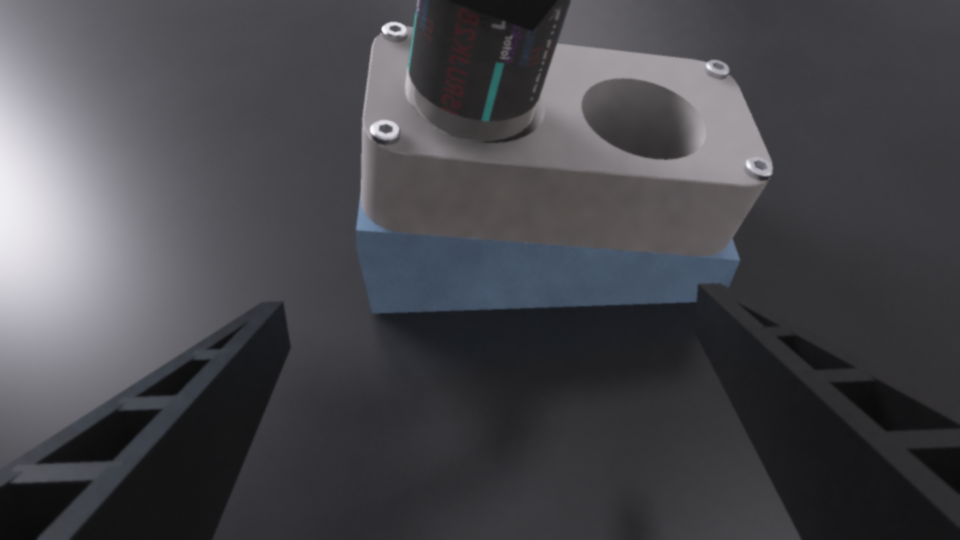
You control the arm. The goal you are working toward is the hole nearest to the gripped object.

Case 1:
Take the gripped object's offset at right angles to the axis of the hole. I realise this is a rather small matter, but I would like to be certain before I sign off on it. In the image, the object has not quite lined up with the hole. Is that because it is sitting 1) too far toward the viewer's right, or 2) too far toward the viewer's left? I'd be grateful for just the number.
2
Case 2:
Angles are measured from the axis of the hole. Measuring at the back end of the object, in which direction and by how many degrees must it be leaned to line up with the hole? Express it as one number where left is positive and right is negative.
+3°
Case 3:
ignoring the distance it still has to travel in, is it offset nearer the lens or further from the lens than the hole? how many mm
nearer the lens, 5.5 mm
